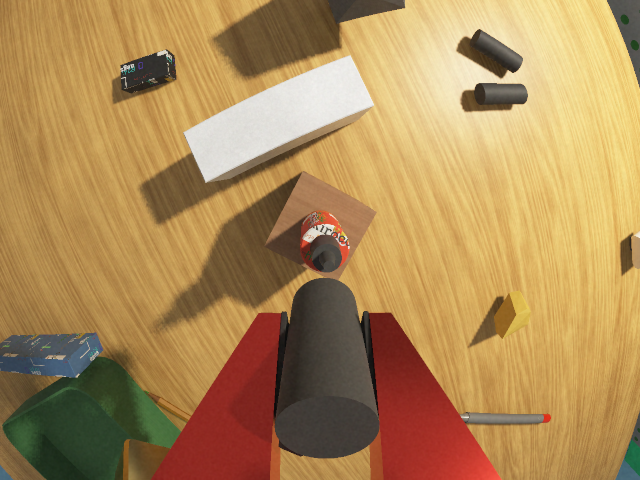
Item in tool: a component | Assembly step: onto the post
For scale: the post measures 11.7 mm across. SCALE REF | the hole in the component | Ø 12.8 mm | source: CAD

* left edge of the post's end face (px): (323, 267)
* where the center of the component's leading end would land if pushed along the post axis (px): (320, 277)
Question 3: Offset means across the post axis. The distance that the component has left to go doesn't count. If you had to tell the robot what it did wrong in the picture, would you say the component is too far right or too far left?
I'd say it's too far left.
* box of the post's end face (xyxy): [323, 260, 334, 271]
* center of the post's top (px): (328, 266)
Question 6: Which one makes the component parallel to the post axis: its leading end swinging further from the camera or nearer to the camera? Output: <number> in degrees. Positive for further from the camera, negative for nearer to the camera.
5
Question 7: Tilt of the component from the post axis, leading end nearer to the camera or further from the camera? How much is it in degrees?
nearer, 5°
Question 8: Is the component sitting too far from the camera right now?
Yes
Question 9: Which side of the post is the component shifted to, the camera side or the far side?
The far side, 3.2 mm.
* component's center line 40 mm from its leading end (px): (327, 427)
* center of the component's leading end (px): (324, 306)
